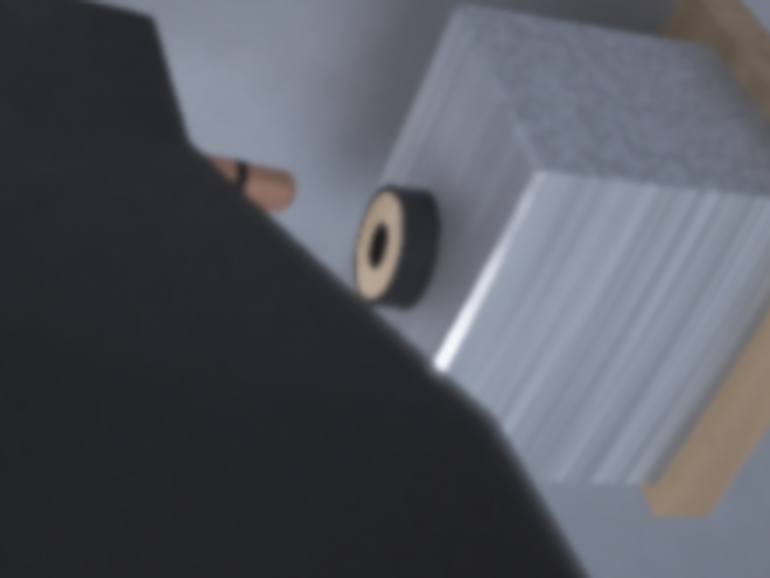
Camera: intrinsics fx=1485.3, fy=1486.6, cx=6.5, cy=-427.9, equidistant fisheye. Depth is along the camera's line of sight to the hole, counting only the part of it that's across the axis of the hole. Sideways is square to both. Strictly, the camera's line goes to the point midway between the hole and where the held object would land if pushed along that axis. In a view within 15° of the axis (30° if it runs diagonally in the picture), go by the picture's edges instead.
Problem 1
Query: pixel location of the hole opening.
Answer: (378,245)
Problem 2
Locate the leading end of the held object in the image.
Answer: (289,193)
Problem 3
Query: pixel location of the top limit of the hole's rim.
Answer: (383,221)
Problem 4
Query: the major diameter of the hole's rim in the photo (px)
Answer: 49
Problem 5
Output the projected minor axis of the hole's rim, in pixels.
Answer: 19
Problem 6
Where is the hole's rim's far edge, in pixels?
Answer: (369,243)
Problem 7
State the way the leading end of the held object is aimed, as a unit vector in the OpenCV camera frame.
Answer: [0.95, 0.29, 0.06]
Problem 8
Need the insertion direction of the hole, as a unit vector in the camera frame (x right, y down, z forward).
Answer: [0.97, 0.24, 0.04]
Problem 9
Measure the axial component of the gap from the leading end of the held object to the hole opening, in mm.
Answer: 8.1
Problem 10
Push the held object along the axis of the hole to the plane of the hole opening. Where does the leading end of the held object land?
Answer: (384,208)
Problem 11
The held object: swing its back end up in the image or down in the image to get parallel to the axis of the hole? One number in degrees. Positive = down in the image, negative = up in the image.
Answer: 2
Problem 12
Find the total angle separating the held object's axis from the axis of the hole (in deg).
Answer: 3
